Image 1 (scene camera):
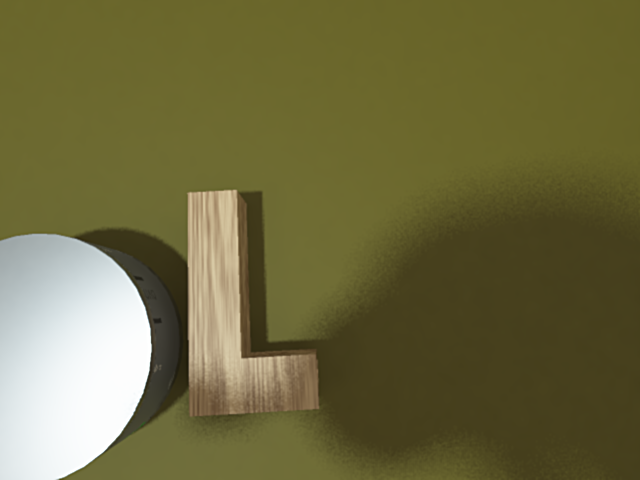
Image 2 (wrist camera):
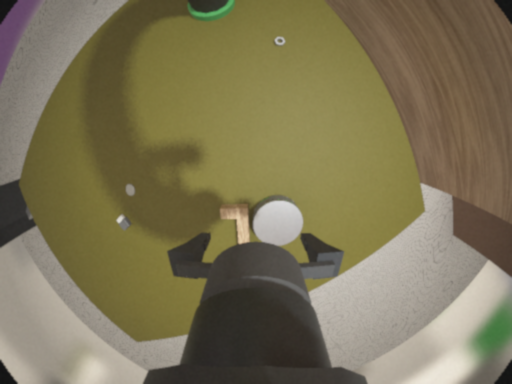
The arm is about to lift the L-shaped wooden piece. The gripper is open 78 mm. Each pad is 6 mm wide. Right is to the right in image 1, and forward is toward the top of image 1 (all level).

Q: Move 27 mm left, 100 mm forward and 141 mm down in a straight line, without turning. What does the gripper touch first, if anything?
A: Nothing
